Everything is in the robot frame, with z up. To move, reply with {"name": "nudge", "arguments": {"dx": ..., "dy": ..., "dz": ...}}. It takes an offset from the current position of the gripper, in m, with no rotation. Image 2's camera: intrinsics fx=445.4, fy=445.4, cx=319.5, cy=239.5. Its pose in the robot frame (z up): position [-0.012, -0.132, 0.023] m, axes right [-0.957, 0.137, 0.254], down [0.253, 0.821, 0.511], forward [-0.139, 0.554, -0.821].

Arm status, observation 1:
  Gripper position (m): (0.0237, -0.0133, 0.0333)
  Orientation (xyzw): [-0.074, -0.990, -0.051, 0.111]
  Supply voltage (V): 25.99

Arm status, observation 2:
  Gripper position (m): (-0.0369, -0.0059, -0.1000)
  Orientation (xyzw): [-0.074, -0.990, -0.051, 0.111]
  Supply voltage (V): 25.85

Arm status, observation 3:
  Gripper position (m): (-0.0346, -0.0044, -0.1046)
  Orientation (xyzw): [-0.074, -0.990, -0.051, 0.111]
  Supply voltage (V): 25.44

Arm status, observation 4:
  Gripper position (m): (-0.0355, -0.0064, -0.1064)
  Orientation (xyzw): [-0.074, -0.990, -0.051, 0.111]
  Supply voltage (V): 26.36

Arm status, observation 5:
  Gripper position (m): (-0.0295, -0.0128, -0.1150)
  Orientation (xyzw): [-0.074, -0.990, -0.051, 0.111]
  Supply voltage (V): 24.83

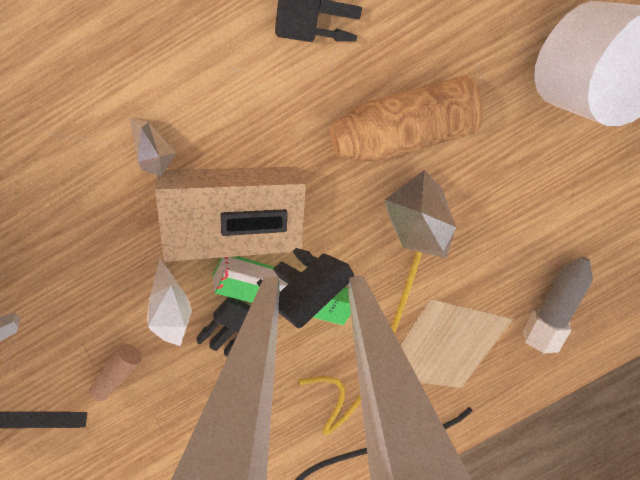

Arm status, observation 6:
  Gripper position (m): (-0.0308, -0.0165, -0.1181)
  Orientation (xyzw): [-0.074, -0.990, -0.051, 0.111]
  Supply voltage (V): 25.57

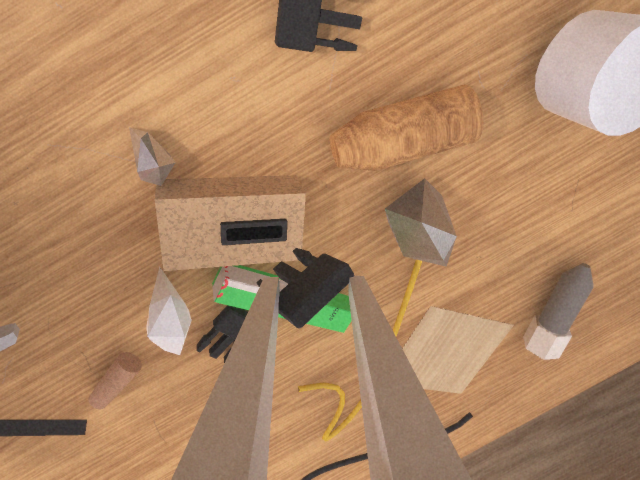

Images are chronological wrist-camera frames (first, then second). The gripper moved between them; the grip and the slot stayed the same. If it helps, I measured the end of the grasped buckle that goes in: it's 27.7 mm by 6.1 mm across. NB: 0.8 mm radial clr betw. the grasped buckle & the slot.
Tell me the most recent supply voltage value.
25.57 V
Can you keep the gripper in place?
{"name": "nudge", "arguments": {"dx": 0.0000, "dy": 0.0000, "dz": 0.0000}}
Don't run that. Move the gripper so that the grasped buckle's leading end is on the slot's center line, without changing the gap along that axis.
{"name": "nudge", "arguments": {"dx": 0.0069, "dy": -0.0012, "dz": 0.0000}}
